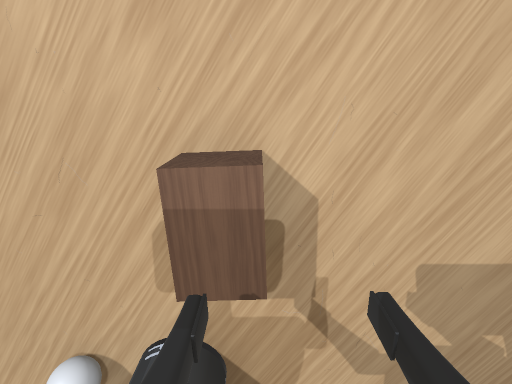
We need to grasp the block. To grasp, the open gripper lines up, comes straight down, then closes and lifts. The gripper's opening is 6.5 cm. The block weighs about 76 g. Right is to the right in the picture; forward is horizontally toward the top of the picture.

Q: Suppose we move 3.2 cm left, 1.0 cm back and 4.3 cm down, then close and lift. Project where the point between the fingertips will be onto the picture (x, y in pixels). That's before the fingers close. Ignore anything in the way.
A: (222, 266)

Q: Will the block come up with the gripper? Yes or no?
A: Yes
